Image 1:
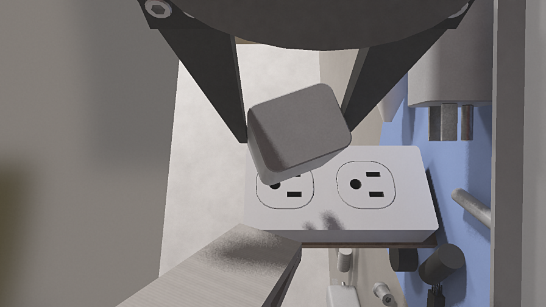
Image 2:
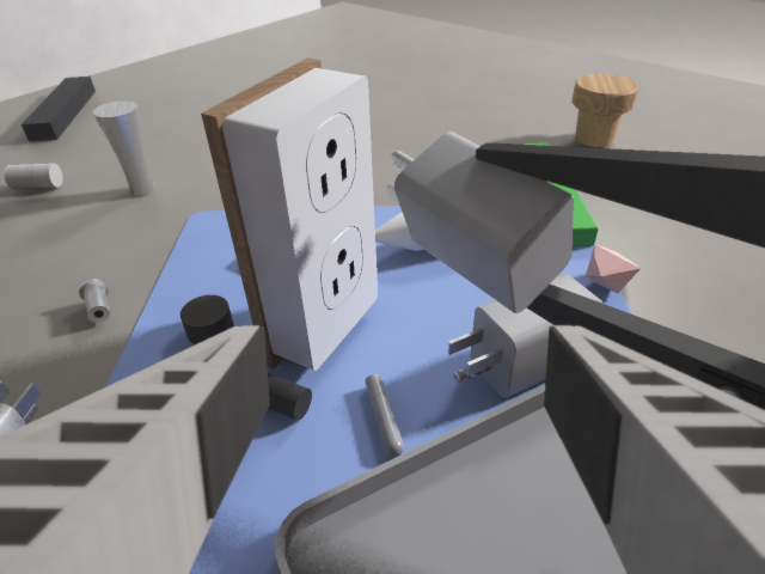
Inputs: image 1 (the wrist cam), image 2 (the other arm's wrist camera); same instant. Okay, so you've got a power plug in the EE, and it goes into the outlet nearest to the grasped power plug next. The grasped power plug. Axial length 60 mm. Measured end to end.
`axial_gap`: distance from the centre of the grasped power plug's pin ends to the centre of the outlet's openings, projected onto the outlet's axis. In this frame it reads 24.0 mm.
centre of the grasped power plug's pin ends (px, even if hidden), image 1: (283, 156)
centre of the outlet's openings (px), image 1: (285, 184)
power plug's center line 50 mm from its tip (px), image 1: (296, 133)
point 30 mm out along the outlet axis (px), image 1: (286, 157)
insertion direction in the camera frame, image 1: [0.00, 0.52, 0.85]
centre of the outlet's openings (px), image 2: (333, 164)
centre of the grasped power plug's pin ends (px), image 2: (398, 169)
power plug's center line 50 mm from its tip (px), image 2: (514, 240)
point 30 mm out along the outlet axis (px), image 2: (409, 182)
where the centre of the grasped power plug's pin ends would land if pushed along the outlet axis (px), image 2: (338, 155)
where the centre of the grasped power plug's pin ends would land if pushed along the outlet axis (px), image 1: (282, 177)

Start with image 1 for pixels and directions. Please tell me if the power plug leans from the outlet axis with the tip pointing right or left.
left

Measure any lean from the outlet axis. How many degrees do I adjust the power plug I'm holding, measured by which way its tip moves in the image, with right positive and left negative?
6°

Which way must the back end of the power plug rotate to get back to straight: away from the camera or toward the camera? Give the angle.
Away from the camera, 20°

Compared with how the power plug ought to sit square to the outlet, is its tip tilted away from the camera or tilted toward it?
Away from the camera

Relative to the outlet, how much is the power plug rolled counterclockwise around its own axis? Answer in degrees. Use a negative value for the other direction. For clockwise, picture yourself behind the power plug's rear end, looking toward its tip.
22

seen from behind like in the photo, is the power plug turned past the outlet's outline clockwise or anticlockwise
anticlockwise

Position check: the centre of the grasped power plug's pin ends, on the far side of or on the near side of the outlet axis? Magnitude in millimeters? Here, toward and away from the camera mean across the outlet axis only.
far side, 3.9 mm

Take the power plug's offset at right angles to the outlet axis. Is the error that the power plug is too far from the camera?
Yes
